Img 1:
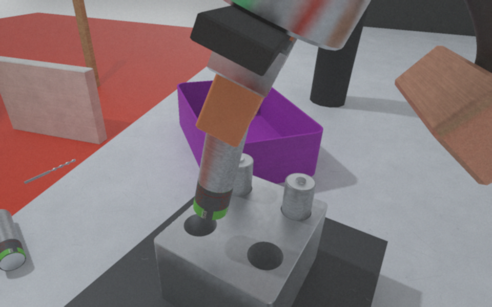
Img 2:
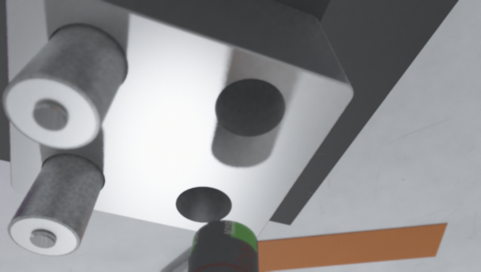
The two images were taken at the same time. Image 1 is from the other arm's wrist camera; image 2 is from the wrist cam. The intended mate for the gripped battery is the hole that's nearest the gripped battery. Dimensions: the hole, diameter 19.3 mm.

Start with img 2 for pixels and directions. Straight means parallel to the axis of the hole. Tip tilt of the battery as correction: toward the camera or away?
As correction, the tip should be tilted 9° toward the camera.
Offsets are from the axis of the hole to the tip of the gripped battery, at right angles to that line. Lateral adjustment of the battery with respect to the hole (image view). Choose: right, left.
Left
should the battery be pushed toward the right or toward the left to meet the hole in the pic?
toward the left
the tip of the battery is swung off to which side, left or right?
right
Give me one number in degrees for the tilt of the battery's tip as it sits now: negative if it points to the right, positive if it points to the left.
-2°
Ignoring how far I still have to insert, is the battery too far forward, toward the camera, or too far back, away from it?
It's too far forward.
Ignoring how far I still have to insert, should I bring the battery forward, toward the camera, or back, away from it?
I should bring it back.
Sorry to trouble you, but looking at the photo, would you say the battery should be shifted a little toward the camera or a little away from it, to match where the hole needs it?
away
